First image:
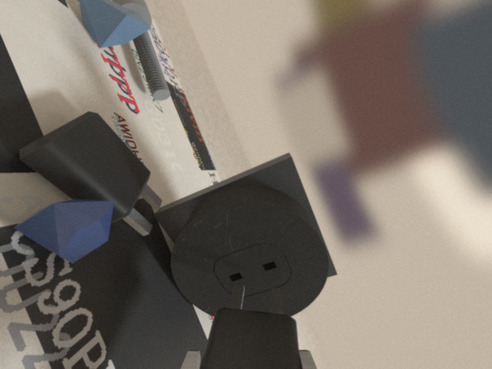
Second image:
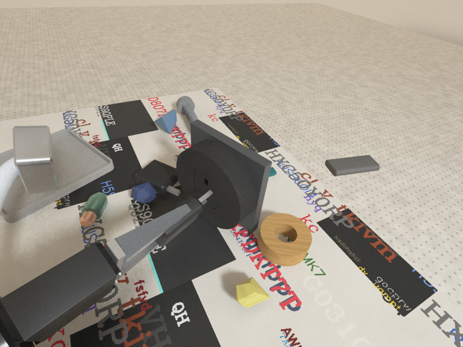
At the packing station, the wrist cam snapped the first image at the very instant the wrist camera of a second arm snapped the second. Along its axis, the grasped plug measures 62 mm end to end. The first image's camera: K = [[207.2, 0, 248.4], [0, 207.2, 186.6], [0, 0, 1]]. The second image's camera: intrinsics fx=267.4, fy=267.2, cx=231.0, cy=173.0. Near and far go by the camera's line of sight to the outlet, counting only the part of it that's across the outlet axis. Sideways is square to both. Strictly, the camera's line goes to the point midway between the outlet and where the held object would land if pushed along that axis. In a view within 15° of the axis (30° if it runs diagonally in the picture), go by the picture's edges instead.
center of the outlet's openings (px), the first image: [252, 271]
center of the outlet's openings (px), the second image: [205, 189]
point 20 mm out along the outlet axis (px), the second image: [191, 199]
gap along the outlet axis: 4.8 mm
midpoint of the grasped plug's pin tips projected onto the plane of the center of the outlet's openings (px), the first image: [257, 281]
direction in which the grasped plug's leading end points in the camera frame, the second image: [0.66, -0.53, 0.53]

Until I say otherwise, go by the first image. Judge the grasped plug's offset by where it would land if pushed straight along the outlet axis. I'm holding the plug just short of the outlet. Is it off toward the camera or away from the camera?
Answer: It's off away from the camera.

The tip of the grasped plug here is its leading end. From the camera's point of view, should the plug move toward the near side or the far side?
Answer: Toward the near side.

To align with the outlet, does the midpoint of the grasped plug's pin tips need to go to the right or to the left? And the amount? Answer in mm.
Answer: left, 3.4 mm

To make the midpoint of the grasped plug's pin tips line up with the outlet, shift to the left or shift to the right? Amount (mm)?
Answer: left, 3.4 mm

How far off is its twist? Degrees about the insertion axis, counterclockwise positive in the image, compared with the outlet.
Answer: -24.6

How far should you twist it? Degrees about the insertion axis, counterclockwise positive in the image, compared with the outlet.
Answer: +24.6
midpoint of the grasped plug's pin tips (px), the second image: [208, 196]
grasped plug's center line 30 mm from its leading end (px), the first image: [252, 344]
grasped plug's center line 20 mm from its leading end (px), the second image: [193, 208]
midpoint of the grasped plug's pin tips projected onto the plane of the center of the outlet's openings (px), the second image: [211, 194]
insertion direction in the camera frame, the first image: [0.04, -0.39, 0.92]
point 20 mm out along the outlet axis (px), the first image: [251, 302]
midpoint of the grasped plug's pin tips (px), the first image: [257, 288]

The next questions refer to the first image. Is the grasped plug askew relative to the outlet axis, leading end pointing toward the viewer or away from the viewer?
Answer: toward

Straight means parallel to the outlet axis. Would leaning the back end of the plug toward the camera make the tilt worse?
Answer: No
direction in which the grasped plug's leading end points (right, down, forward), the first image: [0.12, -0.43, 0.90]

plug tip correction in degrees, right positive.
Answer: -4.6

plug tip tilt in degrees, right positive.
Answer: 4.6

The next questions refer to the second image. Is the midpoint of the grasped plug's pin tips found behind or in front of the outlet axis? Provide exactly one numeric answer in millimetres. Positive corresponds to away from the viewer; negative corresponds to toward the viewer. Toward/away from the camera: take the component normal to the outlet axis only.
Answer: -4.6

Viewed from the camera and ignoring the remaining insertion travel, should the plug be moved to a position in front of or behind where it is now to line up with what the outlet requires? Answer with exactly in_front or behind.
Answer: behind
